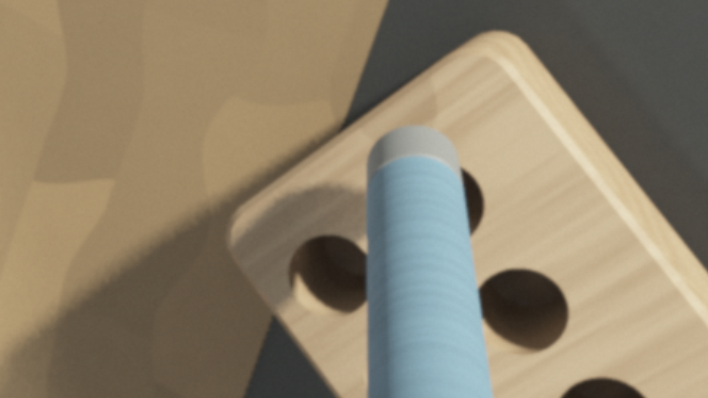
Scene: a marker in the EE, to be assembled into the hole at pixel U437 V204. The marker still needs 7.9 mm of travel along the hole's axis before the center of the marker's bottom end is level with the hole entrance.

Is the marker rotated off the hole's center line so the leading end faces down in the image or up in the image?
Up

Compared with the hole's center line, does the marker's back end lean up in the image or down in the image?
Down

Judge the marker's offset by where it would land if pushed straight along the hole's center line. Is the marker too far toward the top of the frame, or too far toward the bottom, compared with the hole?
Too far toward the top

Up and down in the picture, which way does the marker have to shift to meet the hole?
Down

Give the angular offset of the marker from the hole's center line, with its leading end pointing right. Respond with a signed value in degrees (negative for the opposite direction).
-10.3

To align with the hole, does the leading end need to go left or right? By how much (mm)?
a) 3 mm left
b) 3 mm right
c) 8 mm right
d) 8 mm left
b

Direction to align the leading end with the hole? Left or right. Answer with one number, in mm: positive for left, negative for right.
-3
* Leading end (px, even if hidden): [411, 162]
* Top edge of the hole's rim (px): [440, 160]
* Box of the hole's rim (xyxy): [390, 160, 484, 248]
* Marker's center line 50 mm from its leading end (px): [425, 353]
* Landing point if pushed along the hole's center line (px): [419, 154]
